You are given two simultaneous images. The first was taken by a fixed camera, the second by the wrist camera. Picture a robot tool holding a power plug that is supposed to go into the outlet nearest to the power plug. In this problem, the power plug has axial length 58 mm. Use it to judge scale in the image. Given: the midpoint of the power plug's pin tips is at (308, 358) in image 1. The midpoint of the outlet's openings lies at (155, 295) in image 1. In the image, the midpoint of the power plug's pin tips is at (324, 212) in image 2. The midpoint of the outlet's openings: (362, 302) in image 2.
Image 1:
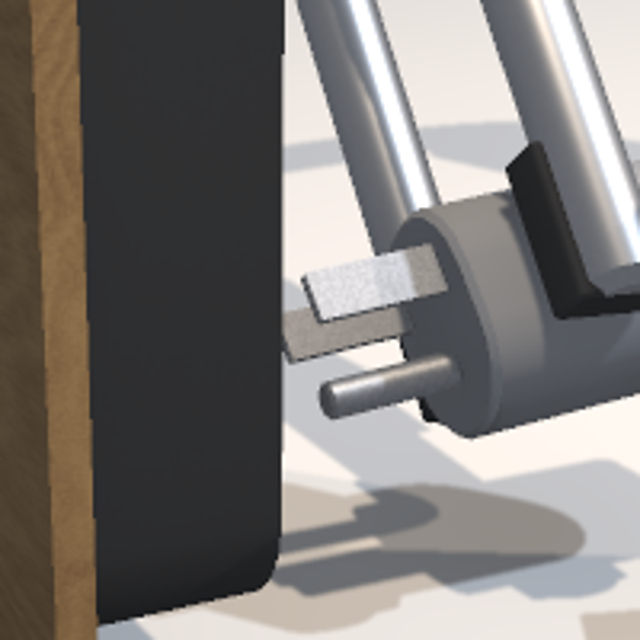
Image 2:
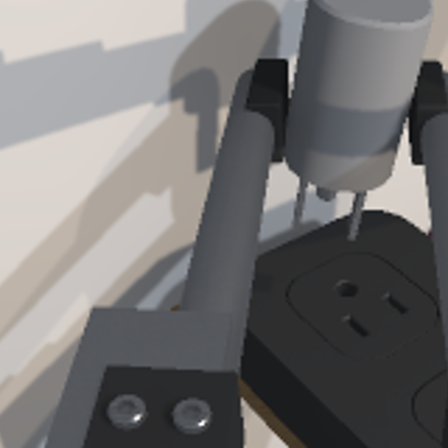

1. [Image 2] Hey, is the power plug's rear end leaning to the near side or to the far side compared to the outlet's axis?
Near side
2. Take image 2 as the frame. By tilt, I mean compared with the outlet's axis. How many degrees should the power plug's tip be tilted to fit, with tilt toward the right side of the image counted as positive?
5°
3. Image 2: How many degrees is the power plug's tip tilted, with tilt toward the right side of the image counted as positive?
-5°
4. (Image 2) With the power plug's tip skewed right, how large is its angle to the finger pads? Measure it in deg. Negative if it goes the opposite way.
-10
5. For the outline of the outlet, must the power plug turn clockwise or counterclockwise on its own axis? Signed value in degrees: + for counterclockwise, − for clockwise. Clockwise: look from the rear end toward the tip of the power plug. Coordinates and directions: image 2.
+41
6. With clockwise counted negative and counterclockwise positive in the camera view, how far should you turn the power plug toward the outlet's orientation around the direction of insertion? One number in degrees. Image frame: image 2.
+41°
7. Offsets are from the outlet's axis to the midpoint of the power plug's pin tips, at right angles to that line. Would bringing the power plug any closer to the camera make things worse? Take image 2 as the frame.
No
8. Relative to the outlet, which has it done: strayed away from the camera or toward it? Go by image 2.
away
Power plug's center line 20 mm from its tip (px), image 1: (453, 322)
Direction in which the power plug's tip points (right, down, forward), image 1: [-0.90, 0.24, -0.36]
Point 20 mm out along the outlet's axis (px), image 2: (371, 240)
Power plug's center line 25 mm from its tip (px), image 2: (343, 124)
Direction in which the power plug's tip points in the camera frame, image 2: [-0.19, 0.81, 0.55]
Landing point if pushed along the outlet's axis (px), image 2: (318, 280)
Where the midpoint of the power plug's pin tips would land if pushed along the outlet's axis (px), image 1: (144, 386)
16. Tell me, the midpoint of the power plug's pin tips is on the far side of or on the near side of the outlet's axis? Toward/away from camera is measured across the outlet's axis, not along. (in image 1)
Far side
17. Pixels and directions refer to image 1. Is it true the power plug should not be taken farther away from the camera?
Yes
